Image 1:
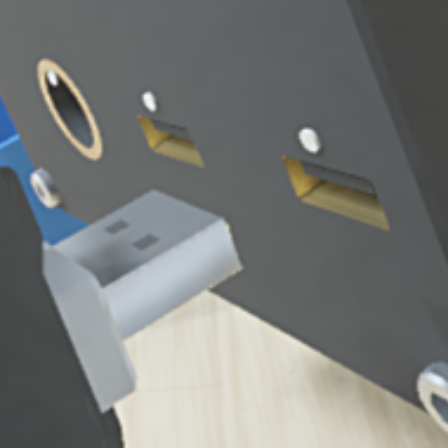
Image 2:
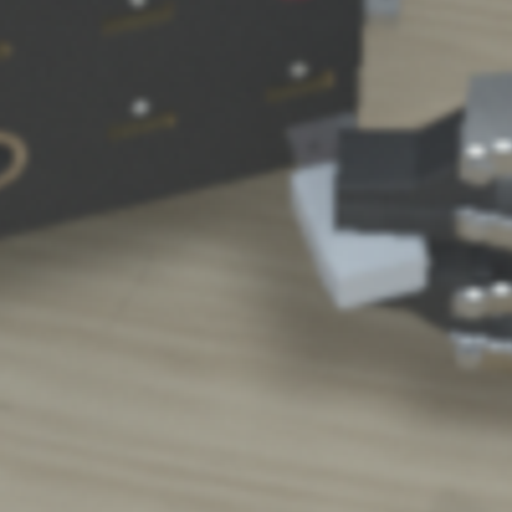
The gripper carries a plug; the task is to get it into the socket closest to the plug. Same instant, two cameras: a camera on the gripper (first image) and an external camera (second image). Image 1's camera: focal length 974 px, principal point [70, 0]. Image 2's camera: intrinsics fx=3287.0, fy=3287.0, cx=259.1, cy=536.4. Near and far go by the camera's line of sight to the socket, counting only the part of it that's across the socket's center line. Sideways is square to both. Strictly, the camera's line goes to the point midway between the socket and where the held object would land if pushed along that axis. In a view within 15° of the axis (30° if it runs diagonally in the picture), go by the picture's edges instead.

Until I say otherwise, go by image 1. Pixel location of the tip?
[197, 225]

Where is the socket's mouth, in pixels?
[332, 190]

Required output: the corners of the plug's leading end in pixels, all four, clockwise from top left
[154, 187], [225, 217], [245, 268], [172, 232]

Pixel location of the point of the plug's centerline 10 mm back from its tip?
[96, 285]

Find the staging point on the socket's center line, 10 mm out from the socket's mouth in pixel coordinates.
[246, 250]

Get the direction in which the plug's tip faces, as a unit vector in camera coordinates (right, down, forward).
[0.85, -0.40, 0.35]

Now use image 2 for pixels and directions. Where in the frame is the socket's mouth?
[297, 87]

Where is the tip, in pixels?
[319, 127]

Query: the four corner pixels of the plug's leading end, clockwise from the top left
[286, 127], [351, 111], [351, 128], [286, 143]

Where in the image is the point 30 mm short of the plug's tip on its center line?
[370, 254]

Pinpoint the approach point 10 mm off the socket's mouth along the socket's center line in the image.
[314, 129]

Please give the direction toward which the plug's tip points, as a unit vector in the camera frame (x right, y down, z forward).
[-0.29, -0.80, 0.53]

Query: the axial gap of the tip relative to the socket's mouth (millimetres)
13.1 mm

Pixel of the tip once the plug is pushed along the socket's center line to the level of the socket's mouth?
[296, 72]

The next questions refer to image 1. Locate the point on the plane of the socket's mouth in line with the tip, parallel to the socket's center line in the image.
[313, 147]

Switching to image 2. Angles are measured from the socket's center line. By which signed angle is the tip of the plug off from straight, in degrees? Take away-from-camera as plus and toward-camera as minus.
+3°

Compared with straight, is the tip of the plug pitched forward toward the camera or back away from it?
The tip is pitched back away from the camera.

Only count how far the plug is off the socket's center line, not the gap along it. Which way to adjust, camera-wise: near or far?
Far.

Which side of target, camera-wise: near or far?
Near.

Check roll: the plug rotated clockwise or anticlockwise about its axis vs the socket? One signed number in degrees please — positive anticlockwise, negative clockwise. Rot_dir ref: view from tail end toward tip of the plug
1

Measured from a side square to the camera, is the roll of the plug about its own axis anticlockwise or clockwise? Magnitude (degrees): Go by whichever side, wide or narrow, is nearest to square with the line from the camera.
Can't tell exactly from this view: probably between 37° clockwise and 7° clockwise. I'd look again from closer, or from another side.

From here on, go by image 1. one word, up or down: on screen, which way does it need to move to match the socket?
down

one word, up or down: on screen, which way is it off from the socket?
up
